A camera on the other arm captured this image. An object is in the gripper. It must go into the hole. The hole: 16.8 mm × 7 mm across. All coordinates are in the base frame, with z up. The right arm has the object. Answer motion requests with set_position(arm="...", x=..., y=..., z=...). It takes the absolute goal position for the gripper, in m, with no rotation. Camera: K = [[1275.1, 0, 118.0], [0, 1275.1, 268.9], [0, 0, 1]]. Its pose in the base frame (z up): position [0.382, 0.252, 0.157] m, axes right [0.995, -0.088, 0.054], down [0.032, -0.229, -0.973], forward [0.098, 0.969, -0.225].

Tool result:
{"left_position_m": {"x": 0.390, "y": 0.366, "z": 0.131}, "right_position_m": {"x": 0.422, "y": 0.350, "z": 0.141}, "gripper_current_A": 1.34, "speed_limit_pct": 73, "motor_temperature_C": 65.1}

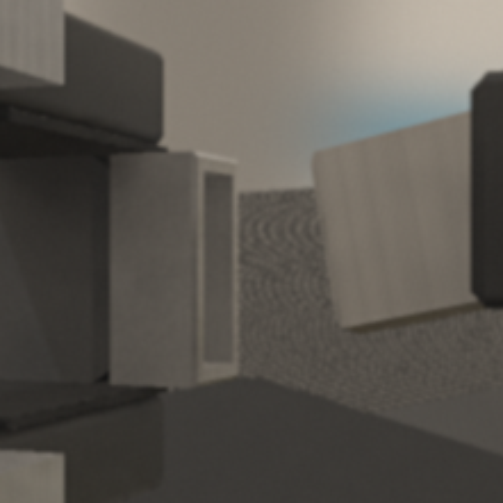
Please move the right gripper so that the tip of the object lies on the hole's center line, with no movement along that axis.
set_position(arm="right", x=0.421, y=0.348, z=0.139)
